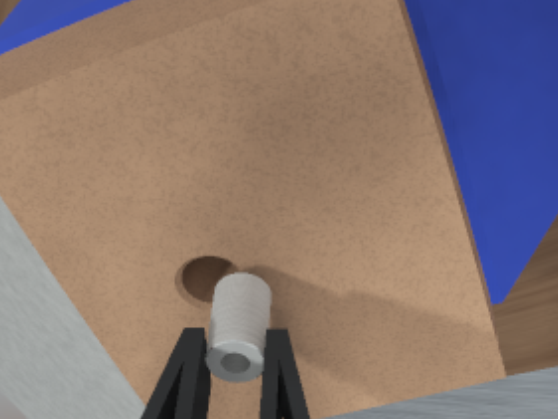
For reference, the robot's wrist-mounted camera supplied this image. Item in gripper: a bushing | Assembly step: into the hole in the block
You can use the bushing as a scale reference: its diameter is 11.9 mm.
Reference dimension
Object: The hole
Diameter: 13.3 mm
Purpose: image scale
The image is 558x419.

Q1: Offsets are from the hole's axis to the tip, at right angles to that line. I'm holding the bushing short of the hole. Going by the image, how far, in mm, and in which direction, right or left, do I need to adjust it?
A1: 6.9 mm, left
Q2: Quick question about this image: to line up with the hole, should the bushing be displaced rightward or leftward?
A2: It should be displaced leftward.
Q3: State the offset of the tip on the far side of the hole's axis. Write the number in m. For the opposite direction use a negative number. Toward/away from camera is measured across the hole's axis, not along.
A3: -0.0023
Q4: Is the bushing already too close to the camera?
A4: Yes
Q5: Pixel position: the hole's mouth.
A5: [211, 284]
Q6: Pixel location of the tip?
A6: [242, 294]
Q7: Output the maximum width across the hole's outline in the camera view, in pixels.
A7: 62
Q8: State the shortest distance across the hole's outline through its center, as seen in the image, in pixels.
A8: 46
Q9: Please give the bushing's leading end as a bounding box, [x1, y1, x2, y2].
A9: [214, 272, 271, 315]
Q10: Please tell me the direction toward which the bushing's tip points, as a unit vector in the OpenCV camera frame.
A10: [0.00, -0.70, 0.71]
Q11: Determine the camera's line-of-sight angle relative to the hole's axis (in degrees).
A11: 41
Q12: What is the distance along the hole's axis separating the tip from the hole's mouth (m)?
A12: 0.0045
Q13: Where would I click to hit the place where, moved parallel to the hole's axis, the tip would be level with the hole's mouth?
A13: [244, 280]
